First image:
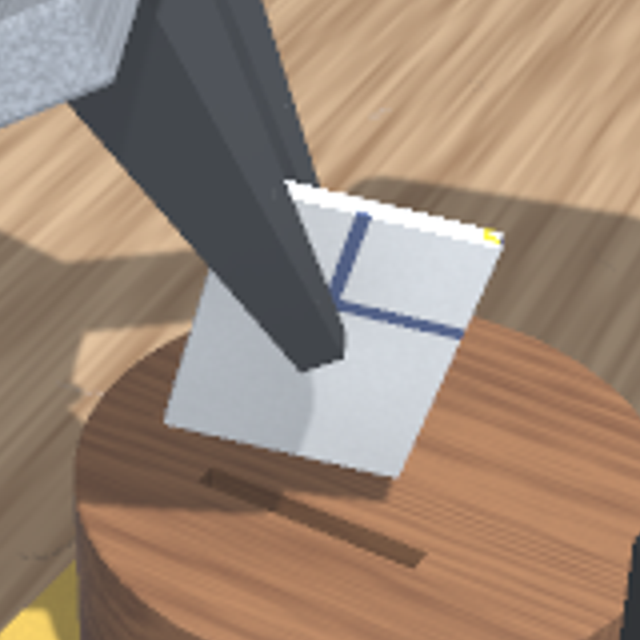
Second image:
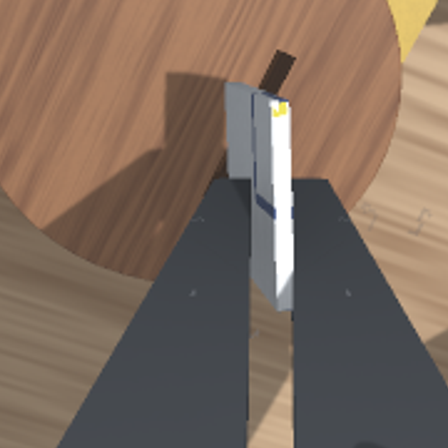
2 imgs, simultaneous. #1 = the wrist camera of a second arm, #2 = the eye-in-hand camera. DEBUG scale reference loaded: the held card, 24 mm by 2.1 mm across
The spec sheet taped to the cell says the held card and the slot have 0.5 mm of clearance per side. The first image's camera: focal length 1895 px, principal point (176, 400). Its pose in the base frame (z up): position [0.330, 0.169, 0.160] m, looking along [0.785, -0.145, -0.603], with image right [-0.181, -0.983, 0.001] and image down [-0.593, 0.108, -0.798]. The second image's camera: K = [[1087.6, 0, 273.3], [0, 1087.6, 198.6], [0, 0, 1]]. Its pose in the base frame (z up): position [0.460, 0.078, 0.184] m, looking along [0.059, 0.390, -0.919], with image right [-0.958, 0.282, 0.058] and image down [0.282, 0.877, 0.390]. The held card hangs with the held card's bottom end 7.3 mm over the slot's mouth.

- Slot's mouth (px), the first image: (309, 516)
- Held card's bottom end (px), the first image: (281, 445)
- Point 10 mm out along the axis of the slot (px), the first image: (314, 438)
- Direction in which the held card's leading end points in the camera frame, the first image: [-0.21, 0.67, 0.72]
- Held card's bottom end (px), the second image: (235, 167)
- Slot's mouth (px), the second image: (248, 128)
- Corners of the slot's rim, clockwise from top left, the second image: (277, 48), (296, 58), (220, 204), (202, 196)
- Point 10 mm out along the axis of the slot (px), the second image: (250, 152)
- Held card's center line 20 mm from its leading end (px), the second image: (262, 190)
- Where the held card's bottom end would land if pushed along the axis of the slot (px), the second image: (234, 149)
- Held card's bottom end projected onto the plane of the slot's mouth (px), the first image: (279, 500)

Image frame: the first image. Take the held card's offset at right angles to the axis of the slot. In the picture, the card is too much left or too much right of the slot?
Too much left

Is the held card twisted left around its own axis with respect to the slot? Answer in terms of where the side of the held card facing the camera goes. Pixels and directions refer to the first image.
No

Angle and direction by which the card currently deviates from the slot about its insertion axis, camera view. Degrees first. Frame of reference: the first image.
26.8° counterclockwise

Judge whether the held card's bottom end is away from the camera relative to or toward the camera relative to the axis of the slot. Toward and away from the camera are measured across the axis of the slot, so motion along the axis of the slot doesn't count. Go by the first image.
Away

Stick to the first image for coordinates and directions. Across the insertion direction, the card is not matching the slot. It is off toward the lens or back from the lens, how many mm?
Back from the lens, 2.2 mm.

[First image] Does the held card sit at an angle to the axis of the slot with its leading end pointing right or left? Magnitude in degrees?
12.6° left

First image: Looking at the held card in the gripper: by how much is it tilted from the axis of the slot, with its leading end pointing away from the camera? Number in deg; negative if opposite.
8.9
